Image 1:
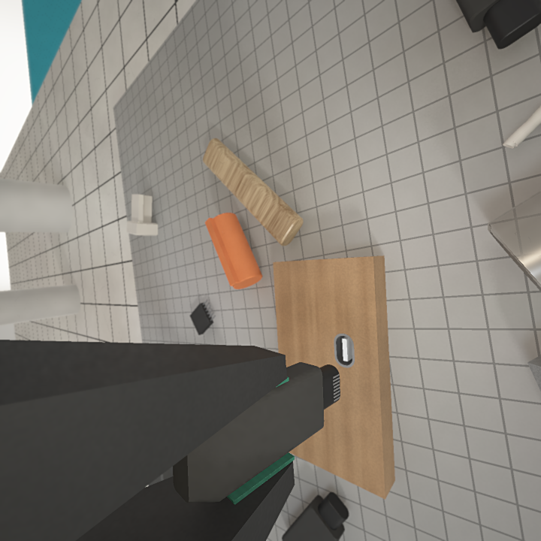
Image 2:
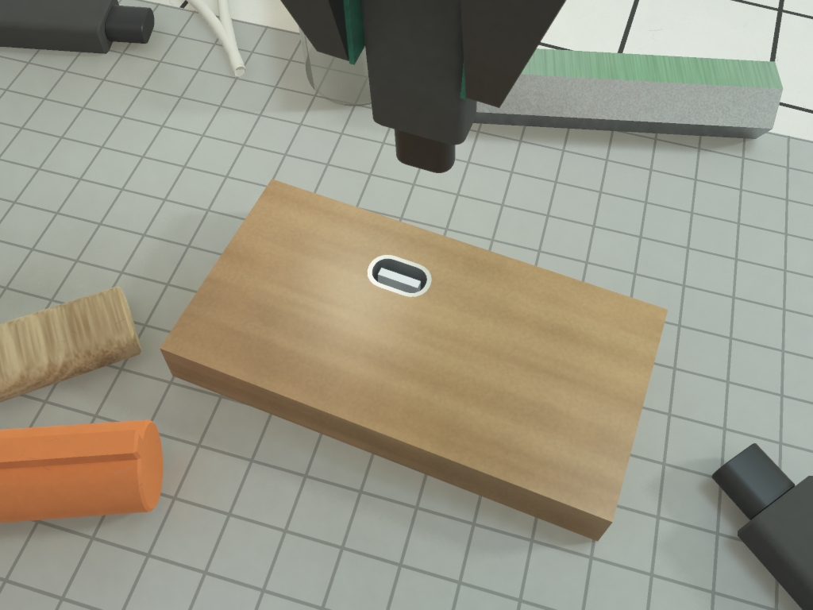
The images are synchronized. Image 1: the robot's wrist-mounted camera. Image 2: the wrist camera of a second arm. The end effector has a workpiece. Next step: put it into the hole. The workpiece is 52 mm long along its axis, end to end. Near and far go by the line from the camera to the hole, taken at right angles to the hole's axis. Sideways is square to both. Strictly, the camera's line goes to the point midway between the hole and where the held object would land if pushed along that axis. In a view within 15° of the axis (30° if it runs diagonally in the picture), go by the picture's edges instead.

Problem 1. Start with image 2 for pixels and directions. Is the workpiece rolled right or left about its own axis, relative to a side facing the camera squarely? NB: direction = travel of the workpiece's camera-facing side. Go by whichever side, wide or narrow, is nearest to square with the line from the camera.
Left
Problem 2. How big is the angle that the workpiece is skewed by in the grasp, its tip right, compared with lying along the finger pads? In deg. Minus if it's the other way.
3
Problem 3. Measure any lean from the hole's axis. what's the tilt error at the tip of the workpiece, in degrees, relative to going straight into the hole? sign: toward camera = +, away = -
-3°
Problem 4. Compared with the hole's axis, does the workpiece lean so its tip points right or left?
Right
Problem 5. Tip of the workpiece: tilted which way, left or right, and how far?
4° to the right
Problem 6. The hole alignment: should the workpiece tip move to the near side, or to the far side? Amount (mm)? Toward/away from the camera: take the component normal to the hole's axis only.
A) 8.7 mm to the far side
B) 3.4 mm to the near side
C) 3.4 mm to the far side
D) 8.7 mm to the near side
D
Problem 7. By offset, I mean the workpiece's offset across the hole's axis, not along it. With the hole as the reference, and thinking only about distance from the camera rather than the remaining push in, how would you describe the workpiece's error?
Further from the camera than the target
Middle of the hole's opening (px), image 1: [344, 350]
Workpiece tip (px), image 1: [331, 382]
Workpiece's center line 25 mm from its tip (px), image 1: [277, 412]
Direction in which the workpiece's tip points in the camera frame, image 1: [0.71, -0.03, 0.70]
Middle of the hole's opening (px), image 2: [399, 275]
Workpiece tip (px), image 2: [425, 157]
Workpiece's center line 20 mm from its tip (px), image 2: [423, 81]
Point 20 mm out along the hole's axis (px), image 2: [401, 217]
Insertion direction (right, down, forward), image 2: [-0.03, 0.54, 0.84]
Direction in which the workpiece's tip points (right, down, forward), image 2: [0.04, 0.50, 0.87]
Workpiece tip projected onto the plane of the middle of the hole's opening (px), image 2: [419, 244]
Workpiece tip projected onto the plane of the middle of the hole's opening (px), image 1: [366, 356]
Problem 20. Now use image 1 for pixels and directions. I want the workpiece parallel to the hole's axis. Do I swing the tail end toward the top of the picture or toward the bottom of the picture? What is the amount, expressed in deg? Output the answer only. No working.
4° down
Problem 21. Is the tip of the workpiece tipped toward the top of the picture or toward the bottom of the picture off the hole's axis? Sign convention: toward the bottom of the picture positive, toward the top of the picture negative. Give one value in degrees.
4
